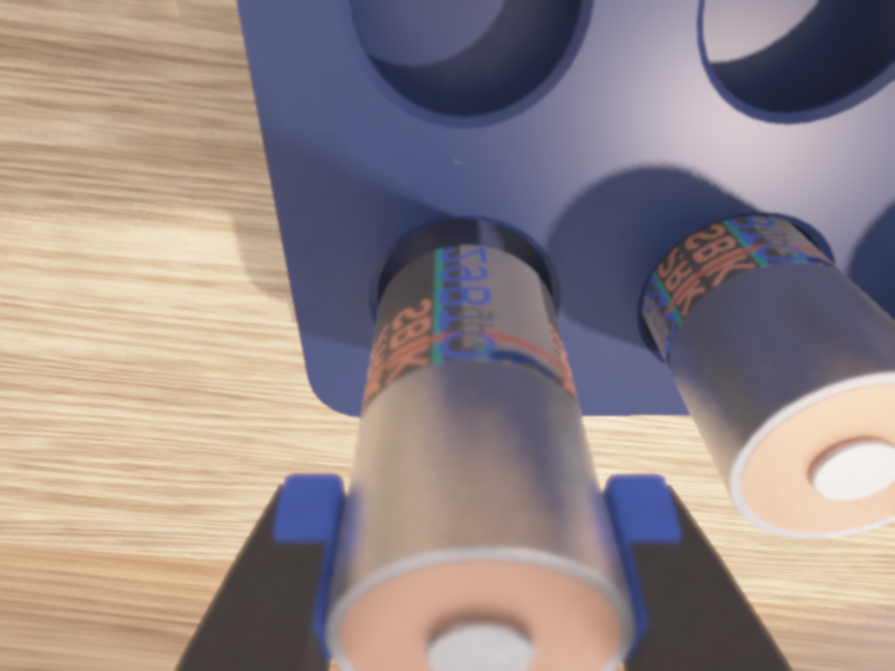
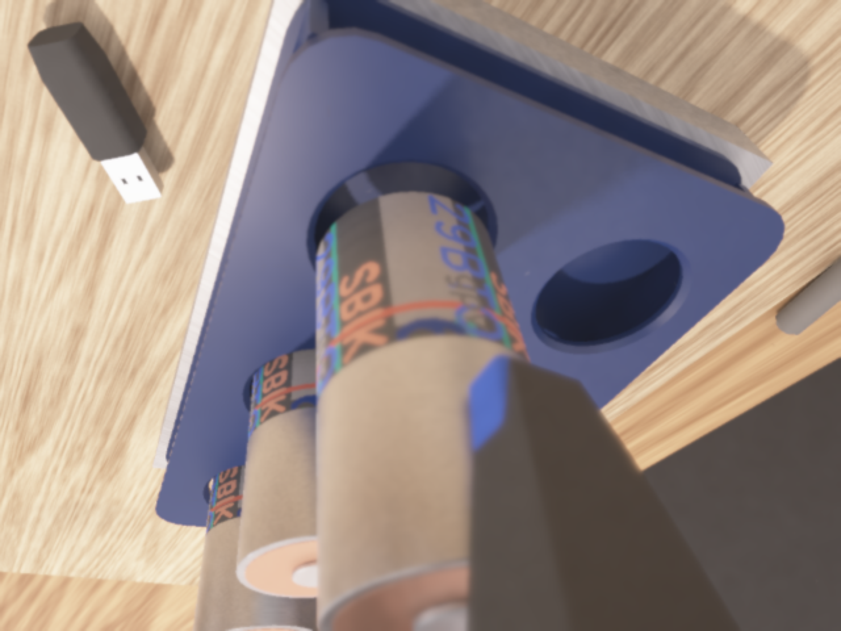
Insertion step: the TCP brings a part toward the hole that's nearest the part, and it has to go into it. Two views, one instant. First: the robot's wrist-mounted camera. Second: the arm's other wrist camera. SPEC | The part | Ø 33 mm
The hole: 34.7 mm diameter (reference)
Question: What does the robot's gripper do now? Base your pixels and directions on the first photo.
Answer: It's lined up and straight, so guide it straight in.
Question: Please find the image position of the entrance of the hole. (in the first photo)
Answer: x=464, y=303
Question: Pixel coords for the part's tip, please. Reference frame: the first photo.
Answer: x=465, y=323
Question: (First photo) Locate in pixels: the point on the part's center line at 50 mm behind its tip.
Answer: x=475, y=555
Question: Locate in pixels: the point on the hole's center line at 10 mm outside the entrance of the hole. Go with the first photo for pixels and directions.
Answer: x=465, y=333
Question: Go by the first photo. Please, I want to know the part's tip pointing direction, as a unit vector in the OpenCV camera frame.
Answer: [0.00, -0.58, 0.81]
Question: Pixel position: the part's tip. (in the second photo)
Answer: x=405, y=264
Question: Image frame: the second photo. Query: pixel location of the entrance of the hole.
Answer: x=403, y=244
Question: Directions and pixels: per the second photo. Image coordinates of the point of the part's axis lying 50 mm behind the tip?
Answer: x=446, y=521
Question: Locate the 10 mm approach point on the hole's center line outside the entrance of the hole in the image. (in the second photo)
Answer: x=409, y=278
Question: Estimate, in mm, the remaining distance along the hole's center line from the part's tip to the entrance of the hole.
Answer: 6 mm
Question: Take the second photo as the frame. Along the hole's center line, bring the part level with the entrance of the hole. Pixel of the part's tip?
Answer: x=402, y=243
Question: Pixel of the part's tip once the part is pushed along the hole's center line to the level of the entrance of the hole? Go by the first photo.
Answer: x=464, y=305
